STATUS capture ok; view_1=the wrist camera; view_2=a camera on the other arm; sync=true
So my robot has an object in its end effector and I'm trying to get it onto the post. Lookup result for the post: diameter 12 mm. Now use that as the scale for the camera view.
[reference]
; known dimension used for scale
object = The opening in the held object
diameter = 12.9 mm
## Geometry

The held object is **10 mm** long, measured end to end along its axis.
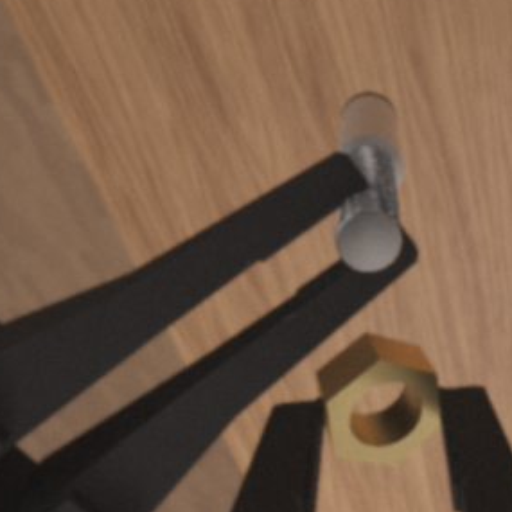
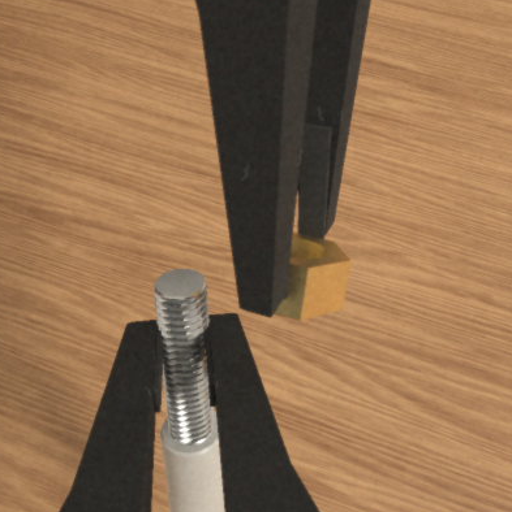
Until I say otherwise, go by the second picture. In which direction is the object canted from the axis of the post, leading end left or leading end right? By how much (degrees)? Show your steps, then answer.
Leading end at (287, 296)
10 mm back along its center line: (294, 248)
If it were straight, that would be at (288, 252)
The difference has a component of 7.0 px right
At about 5.21 px/mm, that's 7.0 / 5.21 = 1.3 mm
Its rear end leans asin(1.3 / 10) = 7° that way, so its leading end points left
So: left, 7 deg

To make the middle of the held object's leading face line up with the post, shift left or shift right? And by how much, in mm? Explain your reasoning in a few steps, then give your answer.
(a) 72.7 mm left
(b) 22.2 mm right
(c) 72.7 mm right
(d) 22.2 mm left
Leading end at (287, 296), post at (180, 282)
Gap along the axis ≈ 4.9 mm
Pushed straight on, it lands at (286, 315)
Its miss has a component of 105.3 px right
Scale that way ≈ 4.74 px/mm
Offset = 105.3 / 4.74 = 22.2 mm
So: d

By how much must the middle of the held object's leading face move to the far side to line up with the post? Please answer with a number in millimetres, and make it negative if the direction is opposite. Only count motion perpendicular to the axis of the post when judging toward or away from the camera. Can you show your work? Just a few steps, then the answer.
The second picture: leading end at (287, 296), post at (180, 282)
The first picture: leading end at (371, 383), post at (368, 242)
Let g be the gap along the axis, d the offset away from the second picture's camera, and s the offset to the right in the second picture
s ≈ 22.2 mm
In the second picture it looks -4.8 mm out along the axis: 0.83 g + 0.56 d - 0.06 s = -4.8
In the first picture it looks 0.8 mm across the axis (right is positive): 0.84 d + 0.54 s = 0.8
Solving: g = 4.8 mm, d = -13.3 mm
So: 13.3

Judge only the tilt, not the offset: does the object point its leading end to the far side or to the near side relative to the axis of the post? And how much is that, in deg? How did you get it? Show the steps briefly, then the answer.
If it were straight, the object would be seen about 54° from end-on
It's seen about 67° from end-on
Its rear end leans 67 - 54 = 13° to the far side, so its leading end points to the near side
So: near side, 13 deg

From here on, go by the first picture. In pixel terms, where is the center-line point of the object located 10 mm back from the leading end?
(386, 414)

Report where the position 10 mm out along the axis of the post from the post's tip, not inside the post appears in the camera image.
(368, 265)

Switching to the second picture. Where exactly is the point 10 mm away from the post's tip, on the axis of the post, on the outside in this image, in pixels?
(177, 243)

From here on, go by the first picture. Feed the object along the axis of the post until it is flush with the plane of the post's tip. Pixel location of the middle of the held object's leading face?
(371, 369)

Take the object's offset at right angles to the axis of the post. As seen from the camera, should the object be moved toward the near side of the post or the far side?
near

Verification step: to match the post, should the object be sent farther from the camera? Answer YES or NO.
NO

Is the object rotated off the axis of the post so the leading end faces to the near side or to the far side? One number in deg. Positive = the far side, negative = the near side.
0
